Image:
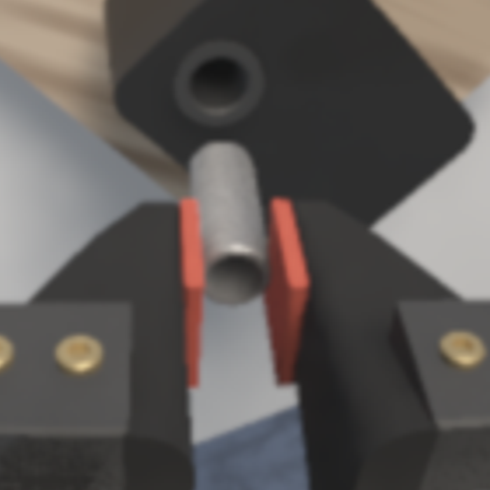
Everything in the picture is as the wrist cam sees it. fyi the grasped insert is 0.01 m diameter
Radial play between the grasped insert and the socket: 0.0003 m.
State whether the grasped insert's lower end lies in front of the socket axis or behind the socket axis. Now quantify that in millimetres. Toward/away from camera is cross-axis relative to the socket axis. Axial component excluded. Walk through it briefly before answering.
Tip at (221, 169), socket at (219, 85)
Gap along the axis ≈ 24.0 mm
Pushed straight in, it lands at (200, 101)
Its miss has a component of 9.2 px away from the viewer
Scale that way ≈ 4.86 px/mm
Offset = 9.2 / 4.86 = 1.9 mm
=> behind, 1.9 mm
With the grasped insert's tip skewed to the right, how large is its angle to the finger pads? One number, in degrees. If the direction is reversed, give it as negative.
0
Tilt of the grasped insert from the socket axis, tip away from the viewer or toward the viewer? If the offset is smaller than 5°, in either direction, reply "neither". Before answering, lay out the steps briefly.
If it were straight, the grasped insert would be seen about 33° from end-on
It's seen about 32° from end-on
Its back end leans 33 - 32 = 1° toward the viewer, so its tip points away from the viewer
=> neither
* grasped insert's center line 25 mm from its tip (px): (233, 265)
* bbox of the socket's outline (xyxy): [190, 59, 247, 111]
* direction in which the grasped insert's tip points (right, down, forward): [0.00, -0.57, 0.83]
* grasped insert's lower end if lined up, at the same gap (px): (243, 152)
